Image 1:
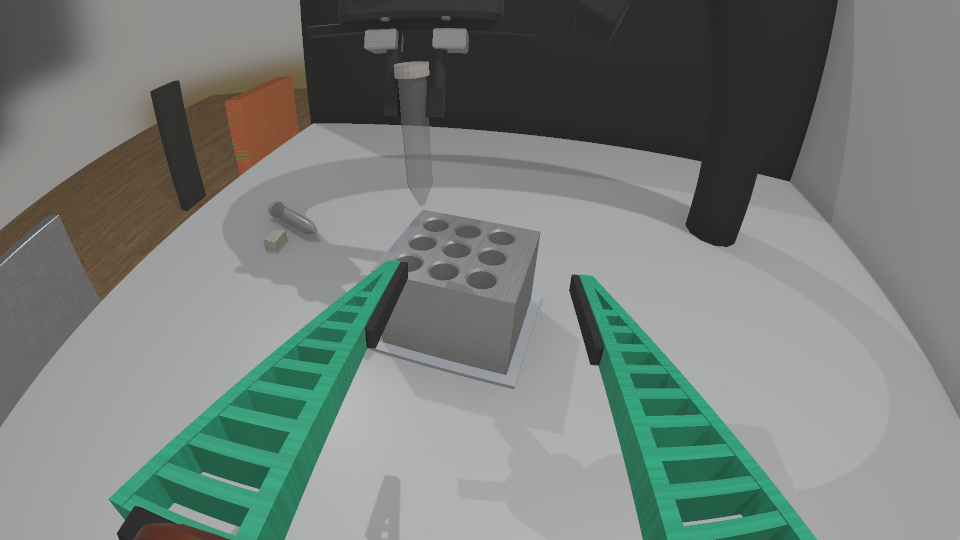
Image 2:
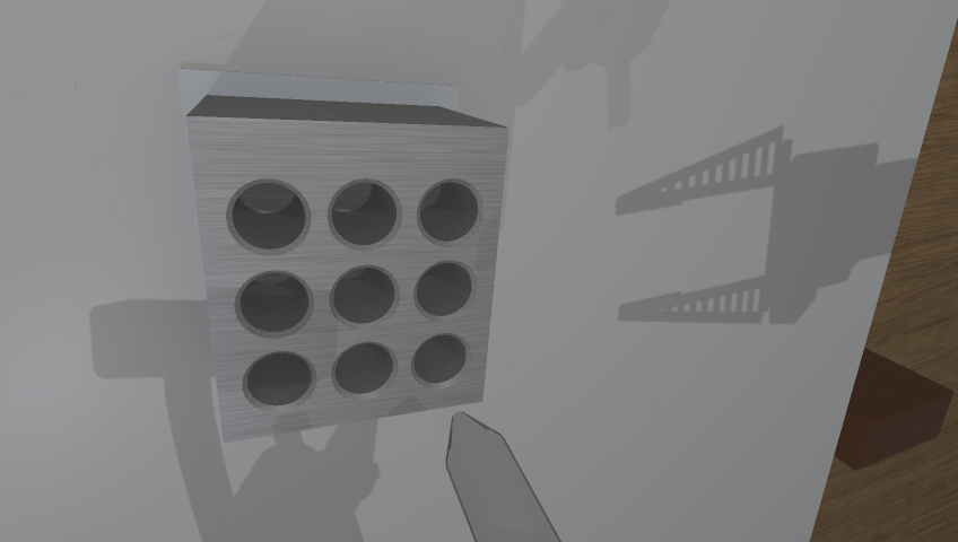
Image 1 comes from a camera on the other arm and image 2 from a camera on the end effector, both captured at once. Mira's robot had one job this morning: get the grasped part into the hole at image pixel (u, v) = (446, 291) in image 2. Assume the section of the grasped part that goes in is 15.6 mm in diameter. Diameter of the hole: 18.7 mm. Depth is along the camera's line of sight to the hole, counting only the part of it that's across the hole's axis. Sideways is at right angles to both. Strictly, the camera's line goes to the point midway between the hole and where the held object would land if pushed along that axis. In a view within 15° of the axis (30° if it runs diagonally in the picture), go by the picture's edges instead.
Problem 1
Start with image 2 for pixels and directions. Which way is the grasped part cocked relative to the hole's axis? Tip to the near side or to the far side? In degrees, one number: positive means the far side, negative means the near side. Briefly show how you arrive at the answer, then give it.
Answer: If it were straight, the grasped part would be seen about 42° from end-on
It's seen about 44° from end-on
Its back end leans 44 - 42 = 2° to the far side, so its tip points to the near side
So: -2

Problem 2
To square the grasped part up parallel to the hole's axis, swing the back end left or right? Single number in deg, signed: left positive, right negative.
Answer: -3

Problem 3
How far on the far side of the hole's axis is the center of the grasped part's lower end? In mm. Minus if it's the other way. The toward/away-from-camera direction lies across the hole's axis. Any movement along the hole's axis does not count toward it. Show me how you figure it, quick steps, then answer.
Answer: Image 2: tip at [458, 417], hole at [446, 291]
Image 1: tip at [422, 204], hole at [443, 270]
Let g be the gap along the axis, d the offset away from image 2's camera, and s the offset to the right in image 2
s ≈ -17.1 mm
In image 2 it looks 27.7 mm out along the axis: 0.5 g + 0.86 d + 0.09 s = 27.7
In image 1 it looks 41.6 mm out along the axis: 0.79 g - 0.12 d - 0.6 s = 41.6
Solving: g = 41.2 mm, d = 10.0 mm
So: 10.0
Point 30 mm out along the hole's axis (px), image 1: [443, 231]
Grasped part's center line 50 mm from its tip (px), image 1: [415, 127]
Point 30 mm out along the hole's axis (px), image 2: [480, 334]
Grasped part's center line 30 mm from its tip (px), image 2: [501, 508]
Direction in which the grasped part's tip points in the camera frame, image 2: [-0.32, -0.42, 0.85]
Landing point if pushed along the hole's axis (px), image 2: [416, 342]
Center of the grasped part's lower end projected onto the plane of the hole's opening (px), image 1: [424, 257]
